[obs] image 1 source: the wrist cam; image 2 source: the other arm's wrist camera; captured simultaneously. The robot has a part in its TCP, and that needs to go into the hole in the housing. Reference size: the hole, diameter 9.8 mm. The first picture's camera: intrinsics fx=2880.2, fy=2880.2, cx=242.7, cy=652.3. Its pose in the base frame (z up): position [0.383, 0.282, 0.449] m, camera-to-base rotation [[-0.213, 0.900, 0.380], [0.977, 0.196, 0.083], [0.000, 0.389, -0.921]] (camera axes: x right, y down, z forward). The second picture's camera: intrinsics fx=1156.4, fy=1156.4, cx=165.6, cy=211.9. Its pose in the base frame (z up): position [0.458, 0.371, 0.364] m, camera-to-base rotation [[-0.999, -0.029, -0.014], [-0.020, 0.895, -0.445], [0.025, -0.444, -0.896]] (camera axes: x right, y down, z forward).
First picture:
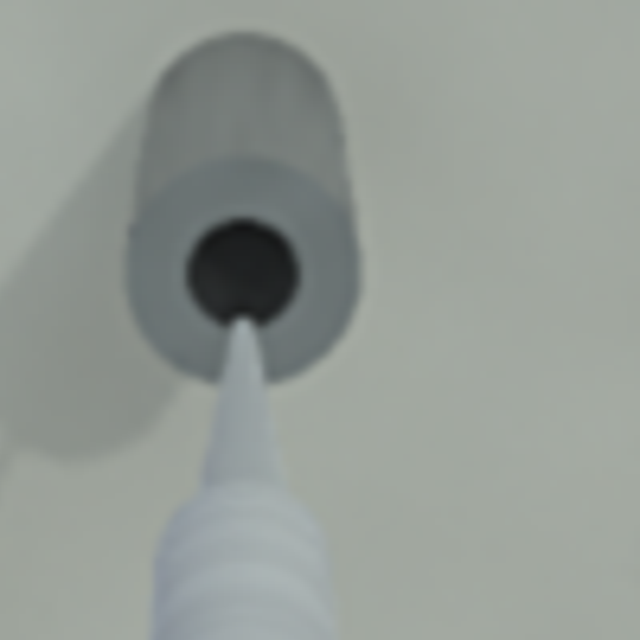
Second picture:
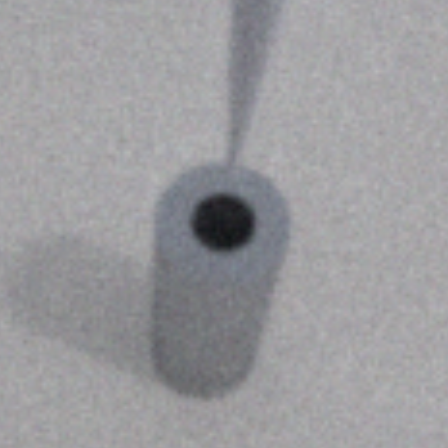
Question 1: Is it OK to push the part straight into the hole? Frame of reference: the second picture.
Yes. It's lined up and straight, so push it straight in.
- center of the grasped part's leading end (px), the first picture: (243, 328)
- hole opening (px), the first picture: (243, 274)
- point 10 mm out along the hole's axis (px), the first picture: (243, 307)
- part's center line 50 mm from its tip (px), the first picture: (243, 550)
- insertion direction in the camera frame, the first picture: [0.00, -0.39, 0.92]
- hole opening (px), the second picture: (223, 222)
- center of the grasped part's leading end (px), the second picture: (231, 170)
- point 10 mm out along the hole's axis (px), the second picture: (228, 191)
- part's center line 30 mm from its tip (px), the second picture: (251, 43)
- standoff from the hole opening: 16 mm
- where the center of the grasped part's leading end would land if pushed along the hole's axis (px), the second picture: (223, 222)
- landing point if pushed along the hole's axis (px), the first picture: (243, 274)
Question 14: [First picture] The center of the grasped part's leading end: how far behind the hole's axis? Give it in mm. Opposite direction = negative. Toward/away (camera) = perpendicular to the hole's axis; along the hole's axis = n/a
0
